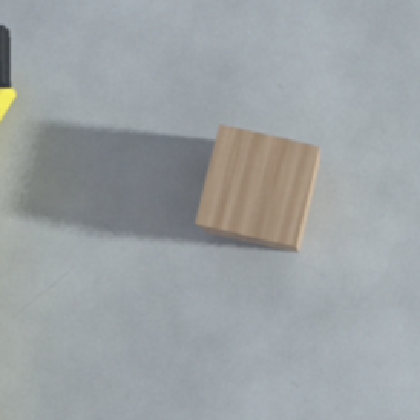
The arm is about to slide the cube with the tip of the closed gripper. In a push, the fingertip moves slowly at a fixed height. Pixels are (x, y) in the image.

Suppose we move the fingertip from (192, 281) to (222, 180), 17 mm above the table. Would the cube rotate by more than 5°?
Yes.

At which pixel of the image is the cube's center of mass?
(260, 190)

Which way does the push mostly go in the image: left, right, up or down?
up
